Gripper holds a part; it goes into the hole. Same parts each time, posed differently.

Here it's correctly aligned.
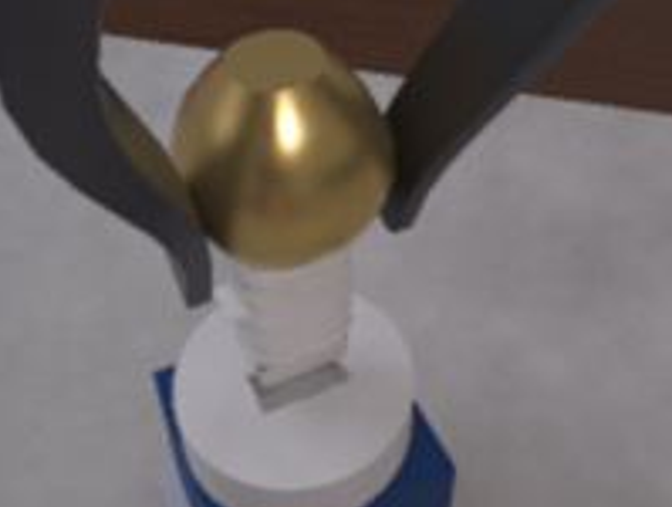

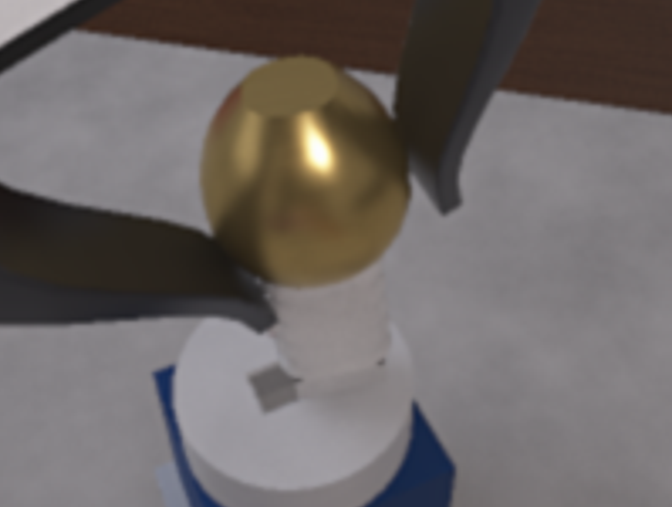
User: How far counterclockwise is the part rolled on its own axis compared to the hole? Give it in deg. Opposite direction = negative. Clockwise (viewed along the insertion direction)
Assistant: -16
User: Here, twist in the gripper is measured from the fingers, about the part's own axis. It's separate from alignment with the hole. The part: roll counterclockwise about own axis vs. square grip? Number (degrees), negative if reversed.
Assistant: -14
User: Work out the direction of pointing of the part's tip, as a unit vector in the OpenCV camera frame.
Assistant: [0.10, 0.76, 0.65]

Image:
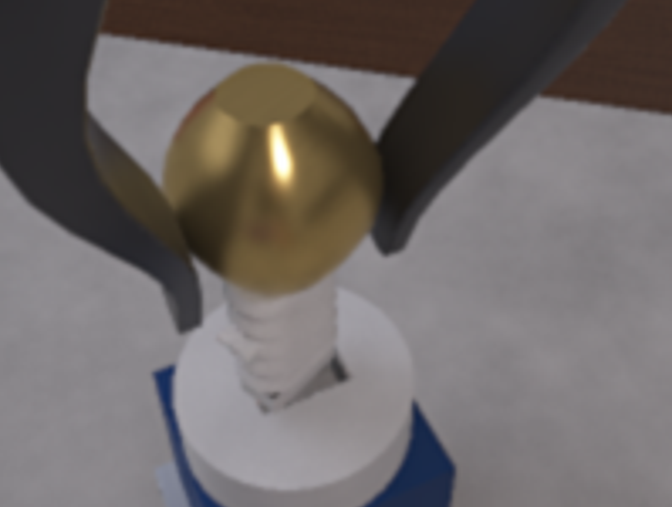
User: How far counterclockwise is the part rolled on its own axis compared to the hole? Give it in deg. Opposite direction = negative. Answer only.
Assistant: 24
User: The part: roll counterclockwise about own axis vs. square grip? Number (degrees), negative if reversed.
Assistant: 24
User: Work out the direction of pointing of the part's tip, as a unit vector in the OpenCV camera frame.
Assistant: [0.01, 0.74, 0.67]

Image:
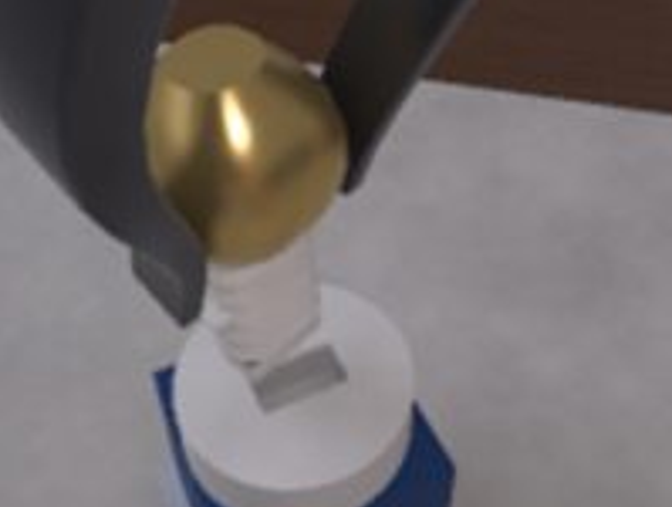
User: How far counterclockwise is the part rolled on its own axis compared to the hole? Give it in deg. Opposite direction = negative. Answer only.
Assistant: 20
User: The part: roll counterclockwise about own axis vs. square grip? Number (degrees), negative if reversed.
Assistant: 0
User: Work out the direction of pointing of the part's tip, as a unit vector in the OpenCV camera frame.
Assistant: [0.06, 0.71, 0.70]

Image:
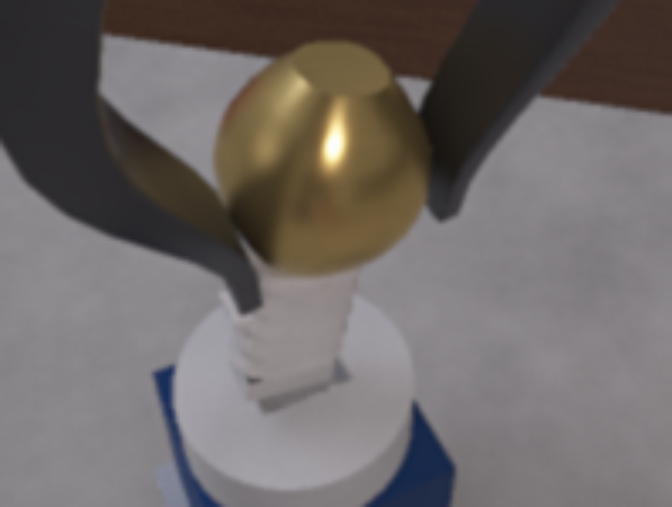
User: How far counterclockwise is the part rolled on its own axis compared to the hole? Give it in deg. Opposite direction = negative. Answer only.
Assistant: -1
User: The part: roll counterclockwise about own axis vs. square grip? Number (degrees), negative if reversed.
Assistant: -1
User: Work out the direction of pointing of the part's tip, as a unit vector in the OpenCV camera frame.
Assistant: [-0.17, 0.78, 0.60]

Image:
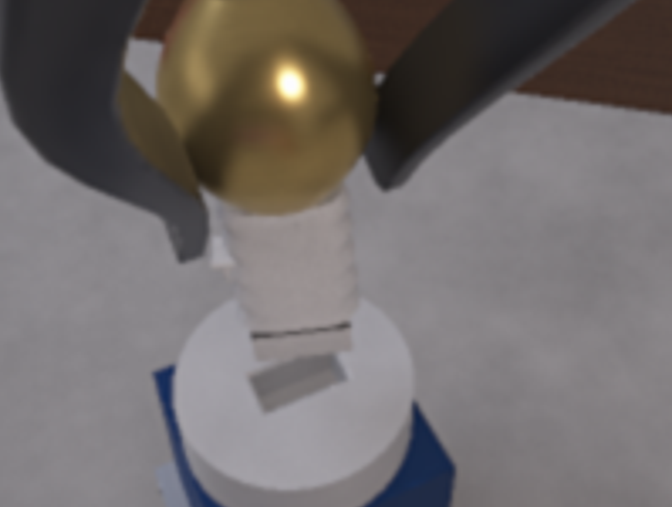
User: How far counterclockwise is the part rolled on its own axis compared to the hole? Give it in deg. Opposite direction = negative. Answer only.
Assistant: -21
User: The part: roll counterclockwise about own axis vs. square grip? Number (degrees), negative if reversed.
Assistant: -21
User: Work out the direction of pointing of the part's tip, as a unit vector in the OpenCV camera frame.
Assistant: [0.08, 0.84, 0.54]

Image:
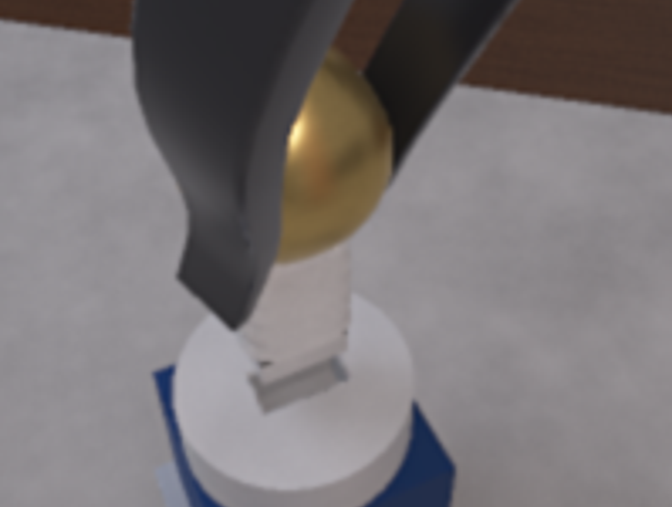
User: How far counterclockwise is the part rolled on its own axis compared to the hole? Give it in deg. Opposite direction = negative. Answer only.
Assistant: 0
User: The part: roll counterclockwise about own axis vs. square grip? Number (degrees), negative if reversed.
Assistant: -26
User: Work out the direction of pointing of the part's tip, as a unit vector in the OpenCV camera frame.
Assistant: [0.01, 0.75, 0.66]

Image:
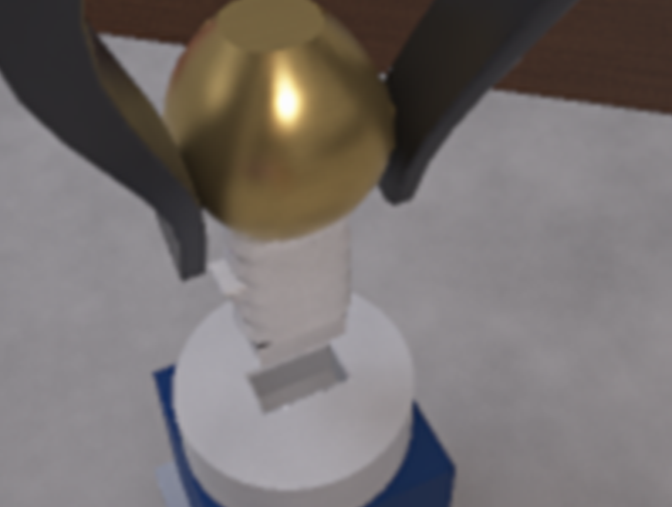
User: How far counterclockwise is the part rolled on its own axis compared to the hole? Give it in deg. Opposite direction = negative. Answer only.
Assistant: 0
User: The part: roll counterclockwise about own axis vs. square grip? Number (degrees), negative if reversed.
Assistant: 0
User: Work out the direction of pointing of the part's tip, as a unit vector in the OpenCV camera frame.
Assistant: [0.01, 0.74, 0.67]
